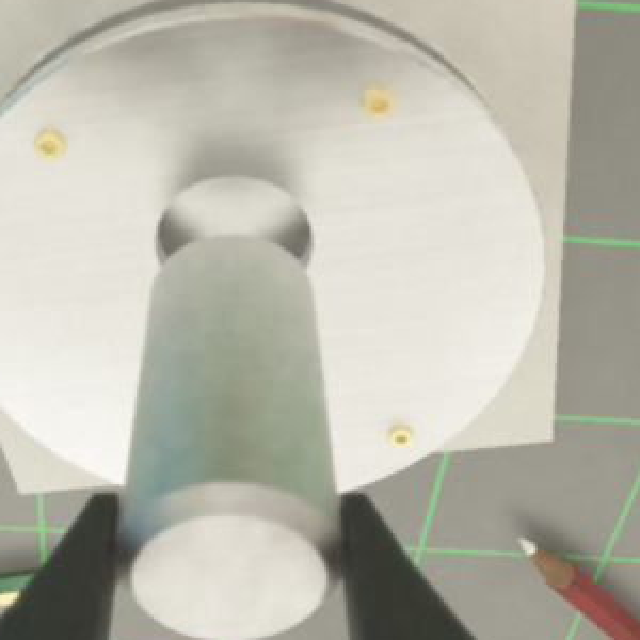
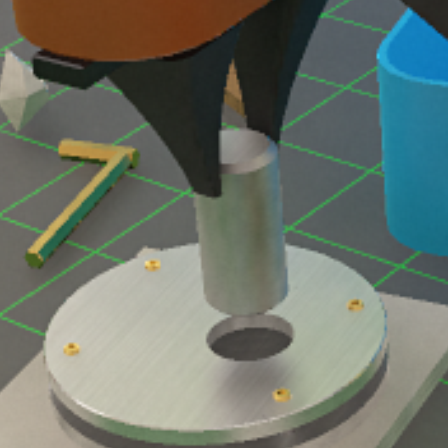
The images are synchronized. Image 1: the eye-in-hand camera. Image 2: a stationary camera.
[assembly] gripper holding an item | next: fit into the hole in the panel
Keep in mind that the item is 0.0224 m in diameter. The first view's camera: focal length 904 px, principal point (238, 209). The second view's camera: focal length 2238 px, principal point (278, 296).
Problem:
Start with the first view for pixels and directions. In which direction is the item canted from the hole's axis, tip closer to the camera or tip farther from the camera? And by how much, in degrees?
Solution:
0 deg
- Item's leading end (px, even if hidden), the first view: (232, 294)
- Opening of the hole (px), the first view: (234, 245)
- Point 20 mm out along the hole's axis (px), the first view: (233, 331)
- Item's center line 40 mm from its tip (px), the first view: (229, 533)
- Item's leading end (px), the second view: (247, 297)
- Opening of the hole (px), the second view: (250, 336)
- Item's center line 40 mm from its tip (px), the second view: (235, 165)
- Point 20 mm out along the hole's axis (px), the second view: (244, 272)
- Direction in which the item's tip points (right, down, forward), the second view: [0.07, 0.84, 0.53]
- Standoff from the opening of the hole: 12.1 mm
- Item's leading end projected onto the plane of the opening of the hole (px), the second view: (250, 336)
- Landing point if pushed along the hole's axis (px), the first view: (232, 245)
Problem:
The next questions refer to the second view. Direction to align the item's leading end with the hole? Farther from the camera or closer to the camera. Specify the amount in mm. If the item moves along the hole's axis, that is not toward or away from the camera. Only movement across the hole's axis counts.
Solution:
Closer, 0.2 mm
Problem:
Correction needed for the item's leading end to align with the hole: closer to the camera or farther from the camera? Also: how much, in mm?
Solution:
Closer, 0.2 mm
